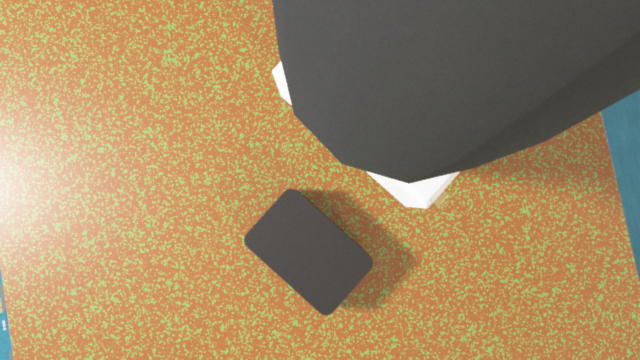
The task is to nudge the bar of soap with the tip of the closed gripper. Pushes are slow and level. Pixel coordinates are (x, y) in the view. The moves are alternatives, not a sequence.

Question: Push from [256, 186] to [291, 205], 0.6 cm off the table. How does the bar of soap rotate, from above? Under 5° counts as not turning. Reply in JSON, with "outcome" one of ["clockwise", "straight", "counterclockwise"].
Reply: {"outcome": "clockwise"}

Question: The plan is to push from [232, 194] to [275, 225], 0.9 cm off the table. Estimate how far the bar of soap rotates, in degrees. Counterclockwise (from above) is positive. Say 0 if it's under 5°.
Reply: 0

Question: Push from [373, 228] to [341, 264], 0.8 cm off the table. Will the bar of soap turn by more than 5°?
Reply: Yes
